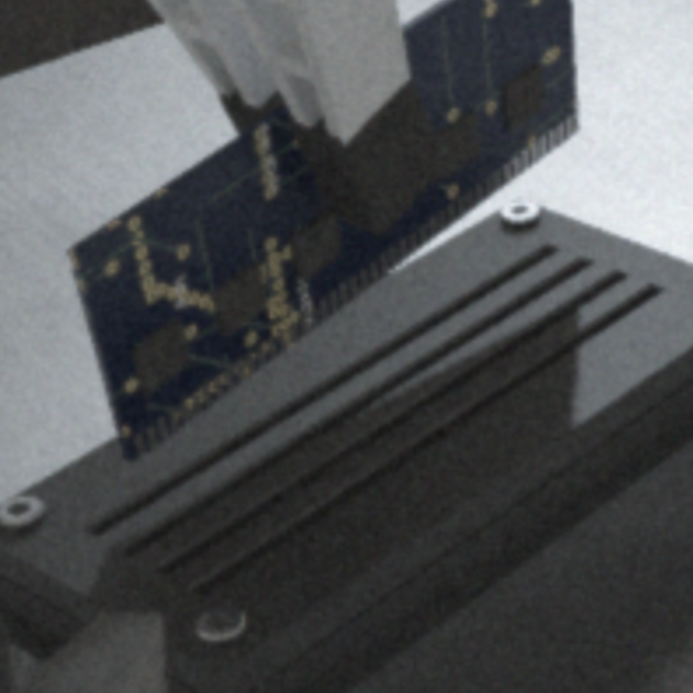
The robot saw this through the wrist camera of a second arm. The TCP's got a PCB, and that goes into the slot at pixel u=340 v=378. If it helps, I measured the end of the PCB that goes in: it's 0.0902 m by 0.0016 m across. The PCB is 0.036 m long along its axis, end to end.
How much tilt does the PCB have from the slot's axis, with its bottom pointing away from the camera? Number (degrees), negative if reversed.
+10
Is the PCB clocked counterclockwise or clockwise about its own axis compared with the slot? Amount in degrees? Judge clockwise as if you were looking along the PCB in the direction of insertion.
0°
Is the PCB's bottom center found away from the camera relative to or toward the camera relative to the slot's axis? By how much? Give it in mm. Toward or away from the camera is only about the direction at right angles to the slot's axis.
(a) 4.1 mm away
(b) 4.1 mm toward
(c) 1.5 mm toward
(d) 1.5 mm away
a
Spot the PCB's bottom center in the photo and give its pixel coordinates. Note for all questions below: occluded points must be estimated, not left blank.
(367, 285)
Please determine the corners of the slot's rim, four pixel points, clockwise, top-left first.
(97, 522), (539, 250), (550, 254), (107, 528)
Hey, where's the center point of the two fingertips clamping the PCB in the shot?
(356, 177)
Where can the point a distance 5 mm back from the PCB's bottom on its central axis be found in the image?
(363, 257)
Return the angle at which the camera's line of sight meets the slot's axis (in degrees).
58
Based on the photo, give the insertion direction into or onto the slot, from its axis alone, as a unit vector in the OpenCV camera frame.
[0.06, 0.78, 0.62]
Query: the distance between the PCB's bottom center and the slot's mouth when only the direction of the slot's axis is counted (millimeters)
12.1
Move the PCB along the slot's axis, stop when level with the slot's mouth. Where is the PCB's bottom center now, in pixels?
(378, 357)
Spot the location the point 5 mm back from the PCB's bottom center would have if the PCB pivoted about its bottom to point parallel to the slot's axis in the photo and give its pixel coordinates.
(363, 253)
